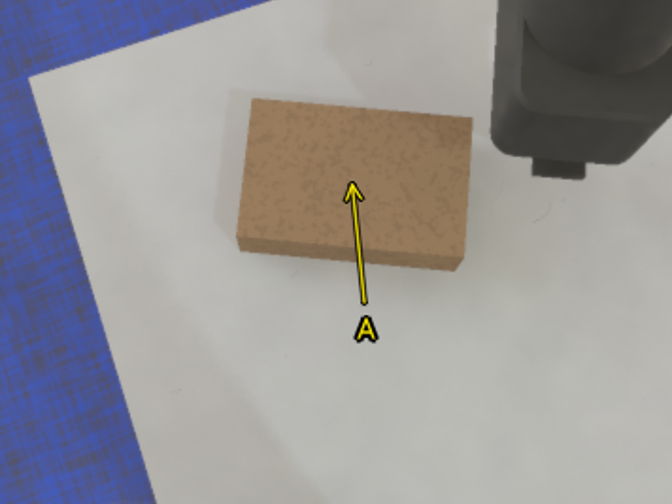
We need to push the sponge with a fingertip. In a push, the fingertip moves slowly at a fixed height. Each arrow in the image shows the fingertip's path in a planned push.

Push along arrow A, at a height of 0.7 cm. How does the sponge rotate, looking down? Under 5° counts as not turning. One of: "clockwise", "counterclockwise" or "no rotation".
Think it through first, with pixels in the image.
The push goes from (364, 303) to (352, 184).
In the image, it goes mostly up.
The center of mass is at (354, 185). Projected to the push's height, it's at (353, 190).
The push's line passes through the center of mass.
Pushing up, through the center of mass, slides it with almost no turn.
Answer: no rotation
